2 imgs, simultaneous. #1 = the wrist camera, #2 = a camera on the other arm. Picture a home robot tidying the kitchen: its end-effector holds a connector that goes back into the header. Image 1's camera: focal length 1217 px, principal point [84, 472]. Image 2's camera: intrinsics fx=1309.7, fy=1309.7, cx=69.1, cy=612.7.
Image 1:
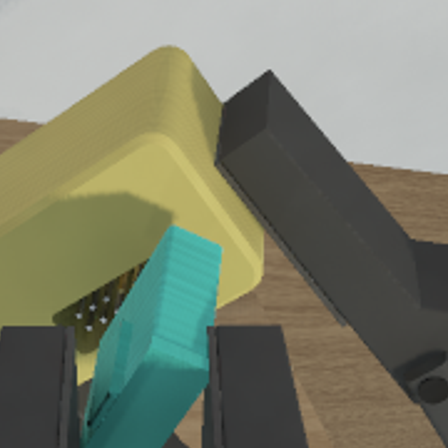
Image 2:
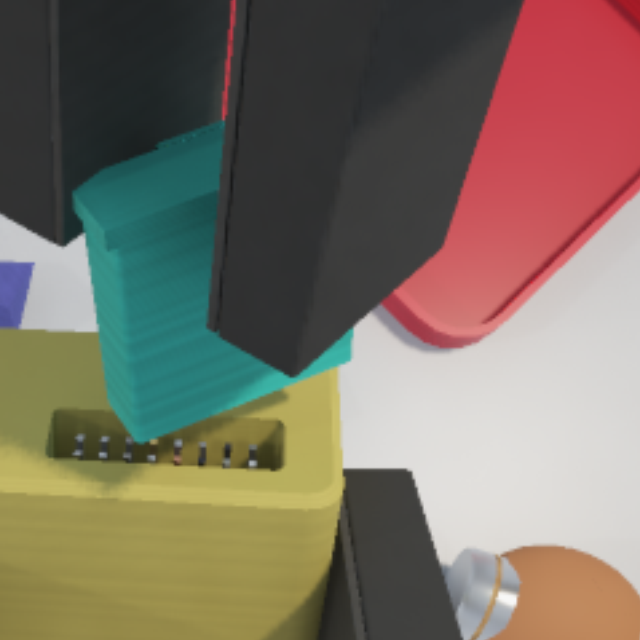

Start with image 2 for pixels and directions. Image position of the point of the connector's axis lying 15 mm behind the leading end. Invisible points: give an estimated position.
[223, 251]
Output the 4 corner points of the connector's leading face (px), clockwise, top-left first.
[105, 400], [315, 319], [354, 362], [138, 447]
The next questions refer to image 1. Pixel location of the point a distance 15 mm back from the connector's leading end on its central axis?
[145, 373]
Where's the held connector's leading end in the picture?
[158, 296]
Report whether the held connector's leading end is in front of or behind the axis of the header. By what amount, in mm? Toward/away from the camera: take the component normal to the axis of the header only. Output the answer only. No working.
in front, 5.0 mm
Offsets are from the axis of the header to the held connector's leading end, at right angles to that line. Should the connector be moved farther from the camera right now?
Yes
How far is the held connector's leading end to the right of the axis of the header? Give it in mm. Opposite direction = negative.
3.4
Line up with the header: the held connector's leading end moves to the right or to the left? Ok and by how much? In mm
left, 3.4 mm
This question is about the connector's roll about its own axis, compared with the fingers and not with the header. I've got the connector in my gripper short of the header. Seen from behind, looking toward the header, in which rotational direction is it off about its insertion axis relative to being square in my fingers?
Clockwise
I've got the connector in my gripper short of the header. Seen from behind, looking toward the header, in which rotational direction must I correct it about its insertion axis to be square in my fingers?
Counter-clockwise
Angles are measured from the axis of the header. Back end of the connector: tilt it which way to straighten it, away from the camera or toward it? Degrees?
Toward the camera, 7°
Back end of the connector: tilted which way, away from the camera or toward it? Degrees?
Away from the camera, 7°
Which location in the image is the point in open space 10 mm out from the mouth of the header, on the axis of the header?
[125, 339]
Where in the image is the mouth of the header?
[132, 299]
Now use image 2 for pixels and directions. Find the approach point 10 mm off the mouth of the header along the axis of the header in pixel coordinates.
[169, 355]
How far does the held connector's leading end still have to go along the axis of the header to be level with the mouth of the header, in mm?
6.3 mm
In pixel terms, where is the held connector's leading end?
[229, 381]
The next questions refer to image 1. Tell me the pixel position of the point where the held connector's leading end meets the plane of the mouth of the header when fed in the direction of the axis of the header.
[162, 271]
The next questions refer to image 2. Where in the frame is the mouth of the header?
[165, 438]
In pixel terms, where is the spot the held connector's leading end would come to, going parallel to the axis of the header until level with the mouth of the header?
[225, 433]
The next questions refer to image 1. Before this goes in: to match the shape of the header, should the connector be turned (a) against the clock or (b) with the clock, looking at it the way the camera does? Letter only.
b
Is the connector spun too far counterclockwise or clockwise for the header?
Counterclockwise
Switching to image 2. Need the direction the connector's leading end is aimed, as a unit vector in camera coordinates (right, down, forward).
[0.13, 0.62, 0.77]
